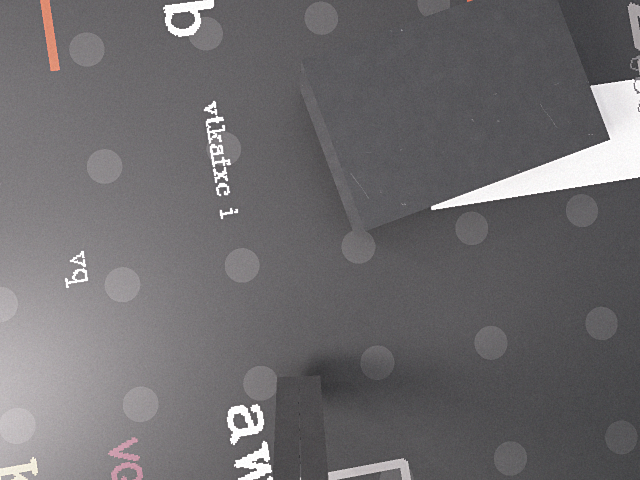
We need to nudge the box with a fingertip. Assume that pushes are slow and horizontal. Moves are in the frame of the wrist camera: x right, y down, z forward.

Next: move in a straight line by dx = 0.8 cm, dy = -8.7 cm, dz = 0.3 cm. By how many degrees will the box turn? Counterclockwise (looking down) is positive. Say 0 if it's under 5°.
-21
